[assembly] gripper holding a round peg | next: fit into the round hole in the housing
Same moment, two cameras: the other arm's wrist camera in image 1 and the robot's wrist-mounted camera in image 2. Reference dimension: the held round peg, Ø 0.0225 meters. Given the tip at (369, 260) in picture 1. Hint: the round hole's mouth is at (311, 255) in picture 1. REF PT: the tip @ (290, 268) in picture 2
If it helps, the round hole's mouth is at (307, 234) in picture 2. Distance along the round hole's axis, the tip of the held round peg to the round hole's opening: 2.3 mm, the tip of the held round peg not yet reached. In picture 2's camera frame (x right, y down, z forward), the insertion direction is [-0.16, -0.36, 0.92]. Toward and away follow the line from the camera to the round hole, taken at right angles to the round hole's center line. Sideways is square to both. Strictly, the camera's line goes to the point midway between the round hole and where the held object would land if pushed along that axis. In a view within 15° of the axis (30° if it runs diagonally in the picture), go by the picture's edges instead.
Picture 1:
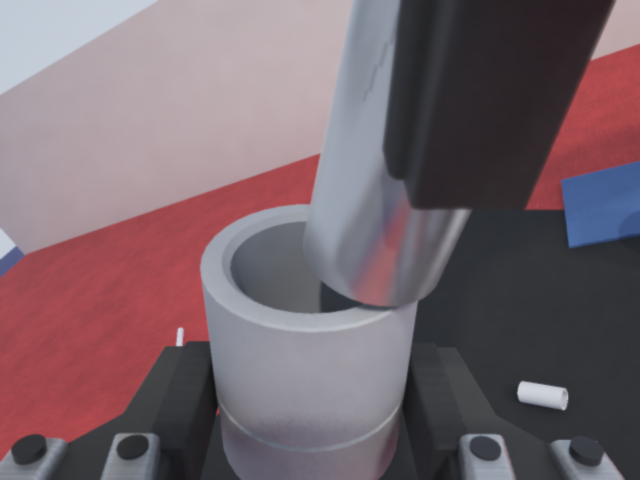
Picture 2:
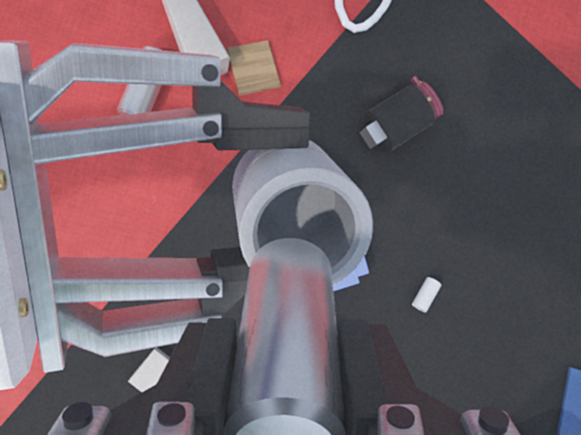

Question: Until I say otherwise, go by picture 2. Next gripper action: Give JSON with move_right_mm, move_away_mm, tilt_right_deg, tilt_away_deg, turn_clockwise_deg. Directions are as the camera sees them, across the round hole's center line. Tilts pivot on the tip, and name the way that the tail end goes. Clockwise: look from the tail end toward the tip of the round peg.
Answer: {"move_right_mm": 8.0, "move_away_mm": -6.8, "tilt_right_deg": 12, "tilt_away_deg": -5, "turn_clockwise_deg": 0}
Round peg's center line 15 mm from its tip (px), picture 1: (393, 186)
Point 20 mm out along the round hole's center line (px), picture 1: (312, 145)
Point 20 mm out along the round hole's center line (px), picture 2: (323, 266)
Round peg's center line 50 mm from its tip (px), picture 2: (285, 425)
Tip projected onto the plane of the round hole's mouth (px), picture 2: (289, 264)
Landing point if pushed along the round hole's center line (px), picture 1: (368, 272)
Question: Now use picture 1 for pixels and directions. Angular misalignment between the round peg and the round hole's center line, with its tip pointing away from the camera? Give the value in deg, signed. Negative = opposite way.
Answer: 9
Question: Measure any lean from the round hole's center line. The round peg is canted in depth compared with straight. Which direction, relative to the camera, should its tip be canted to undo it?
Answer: Toward the camera
